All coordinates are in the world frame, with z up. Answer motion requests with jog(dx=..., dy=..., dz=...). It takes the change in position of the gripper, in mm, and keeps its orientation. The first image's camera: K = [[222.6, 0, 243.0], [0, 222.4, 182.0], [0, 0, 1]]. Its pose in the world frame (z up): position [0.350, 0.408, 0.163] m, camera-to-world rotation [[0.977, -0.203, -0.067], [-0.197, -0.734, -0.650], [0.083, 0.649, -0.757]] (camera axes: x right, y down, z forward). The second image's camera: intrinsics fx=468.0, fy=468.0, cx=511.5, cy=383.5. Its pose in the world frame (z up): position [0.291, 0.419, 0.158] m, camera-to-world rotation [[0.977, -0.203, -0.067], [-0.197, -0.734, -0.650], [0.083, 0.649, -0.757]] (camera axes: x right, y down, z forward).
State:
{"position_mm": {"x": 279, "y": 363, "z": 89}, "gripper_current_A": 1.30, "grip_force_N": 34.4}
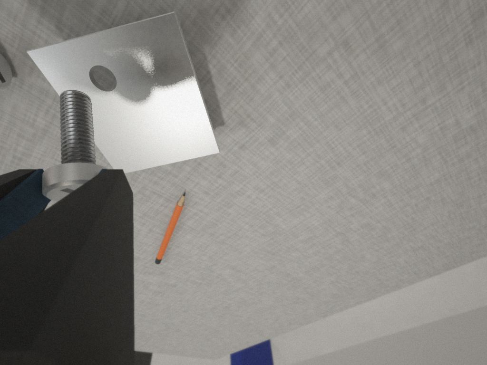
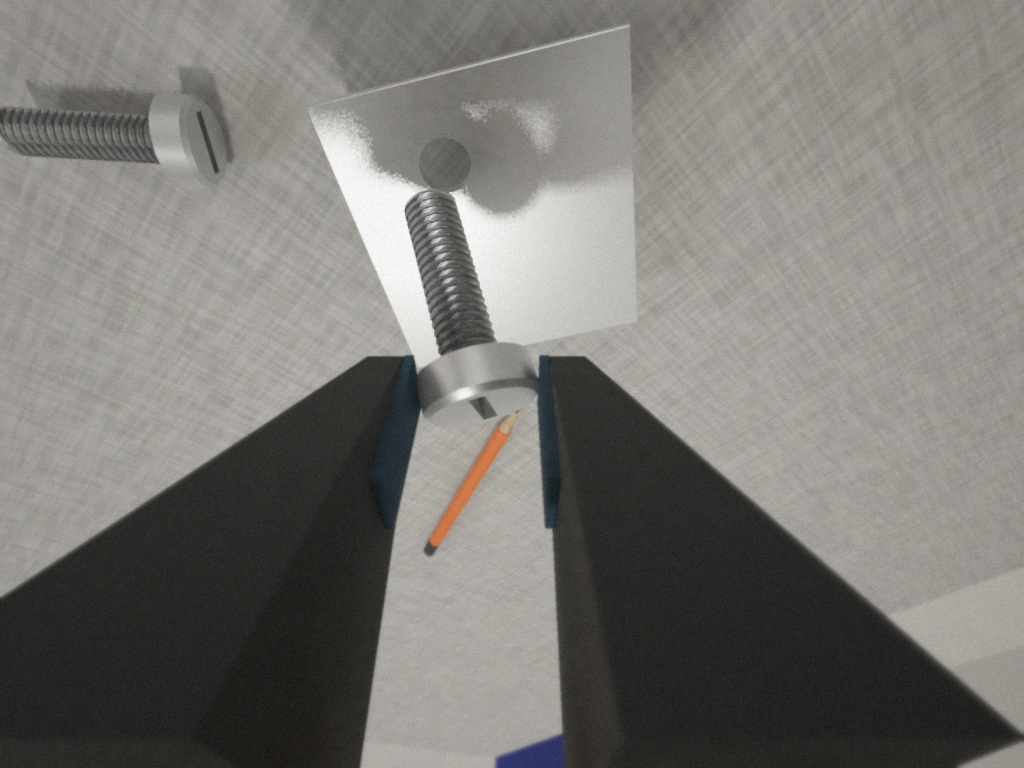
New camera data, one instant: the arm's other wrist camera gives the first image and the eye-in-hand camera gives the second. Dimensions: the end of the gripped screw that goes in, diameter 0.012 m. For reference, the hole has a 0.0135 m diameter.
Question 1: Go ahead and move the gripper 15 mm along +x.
jog(dx=15, dy=0, dz=0)
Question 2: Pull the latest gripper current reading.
1.30 A
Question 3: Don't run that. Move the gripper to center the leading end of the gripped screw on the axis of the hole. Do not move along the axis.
jog(dx=3, dy=1, dz=0)
